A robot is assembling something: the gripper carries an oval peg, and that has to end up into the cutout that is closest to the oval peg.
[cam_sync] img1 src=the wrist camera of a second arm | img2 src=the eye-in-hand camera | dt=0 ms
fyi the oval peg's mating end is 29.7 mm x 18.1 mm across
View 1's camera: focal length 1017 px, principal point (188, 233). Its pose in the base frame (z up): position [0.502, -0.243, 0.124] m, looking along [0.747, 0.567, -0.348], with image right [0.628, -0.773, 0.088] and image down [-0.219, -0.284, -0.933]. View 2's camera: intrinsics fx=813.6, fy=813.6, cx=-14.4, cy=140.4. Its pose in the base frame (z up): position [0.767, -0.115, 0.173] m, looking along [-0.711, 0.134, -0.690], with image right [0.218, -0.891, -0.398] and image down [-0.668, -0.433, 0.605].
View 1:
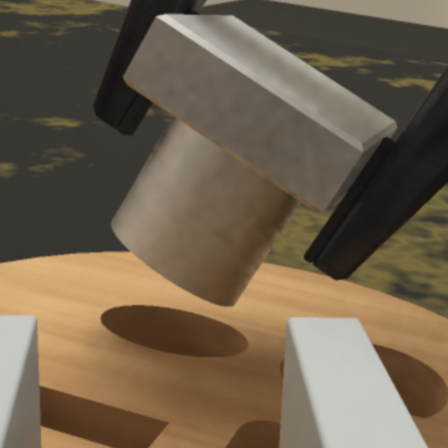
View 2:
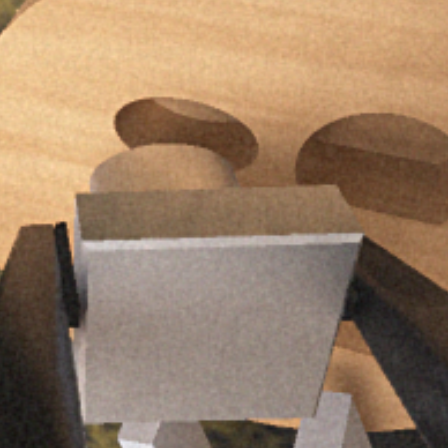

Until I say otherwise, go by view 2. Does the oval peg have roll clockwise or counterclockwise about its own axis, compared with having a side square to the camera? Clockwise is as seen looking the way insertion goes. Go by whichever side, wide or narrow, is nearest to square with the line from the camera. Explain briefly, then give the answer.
Across its leading end, its midline runs from (90, 182) to (232, 178)
Square to the camera, that would run from (92, 199) to (232, 160)
So it's rolled about 17° clockwise
Answer: Clockwise

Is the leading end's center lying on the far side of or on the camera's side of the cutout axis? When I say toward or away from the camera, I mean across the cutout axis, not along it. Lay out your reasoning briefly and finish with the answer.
View 2: leading end at (161, 180), cutout at (183, 136)
View 1: leading end at (173, 262), cutout at (173, 330)
Let g be the gap along the axis, d the offset away from view 2's camera, and s the offset to the right in view 2
s ≈ -1.1 mm
In view 2 it looks 10.1 mm out along the axis: 0.64 g + 0.77 d = 10.1
In view 1 it looks 13.3 mm out along the axis: 0.9 g - 0.37 d - 0.22 s = 13.3
Solving: g = 14.8 mm, d = 0.8 mm
Answer: Far side

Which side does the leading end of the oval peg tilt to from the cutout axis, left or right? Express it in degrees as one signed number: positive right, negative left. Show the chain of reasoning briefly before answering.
Leading end at (161, 180)
30 mm back along its center line: (191, 280)
If it were straight, that would be at (120, 286)
The difference has a component of 64.1 px right
At about 5.8 px/mm, that's 64.1 / 5.8 = 11.1 mm
Its rear end leans asin(11.1 / 30) = 22° that way, so its leading end points left
Answer: -22

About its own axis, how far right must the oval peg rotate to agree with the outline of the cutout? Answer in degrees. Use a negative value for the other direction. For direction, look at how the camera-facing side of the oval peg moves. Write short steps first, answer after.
Across its leading end, its midline runs from (90, 182) to (232, 178)
Matched to the cutout, that would run from (90, 182) to (232, 178)
So it's rolled about 0°
Answer: 0

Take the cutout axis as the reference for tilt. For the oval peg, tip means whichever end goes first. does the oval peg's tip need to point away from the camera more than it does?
no

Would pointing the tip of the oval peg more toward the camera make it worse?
No

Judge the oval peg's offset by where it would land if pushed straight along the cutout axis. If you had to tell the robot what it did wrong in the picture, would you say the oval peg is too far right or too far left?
I'd say it's too far left.

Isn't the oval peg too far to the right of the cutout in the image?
No
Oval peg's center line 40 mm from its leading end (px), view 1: (278, 90)
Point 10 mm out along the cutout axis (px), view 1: (177, 285)
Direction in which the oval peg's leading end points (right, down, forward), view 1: [-0.49, 0.80, 0.34]
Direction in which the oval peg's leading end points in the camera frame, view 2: [0.01, -0.55, 0.84]
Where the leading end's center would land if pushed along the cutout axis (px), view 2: (178, 137)
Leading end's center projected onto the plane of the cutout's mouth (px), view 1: (167, 329)
